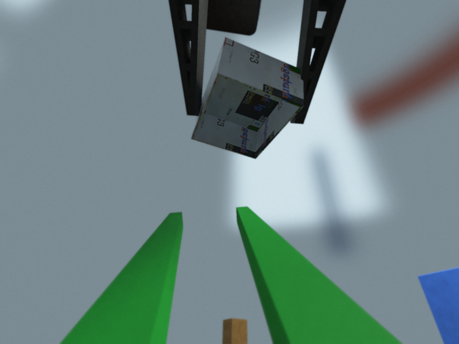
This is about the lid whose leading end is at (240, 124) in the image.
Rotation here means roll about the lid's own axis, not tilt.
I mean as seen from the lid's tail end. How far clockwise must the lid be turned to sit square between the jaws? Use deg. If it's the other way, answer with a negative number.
20

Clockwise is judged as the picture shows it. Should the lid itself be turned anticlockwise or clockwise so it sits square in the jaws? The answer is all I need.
anticlockwise

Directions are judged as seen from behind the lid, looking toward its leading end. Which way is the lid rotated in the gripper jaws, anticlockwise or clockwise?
anticlockwise
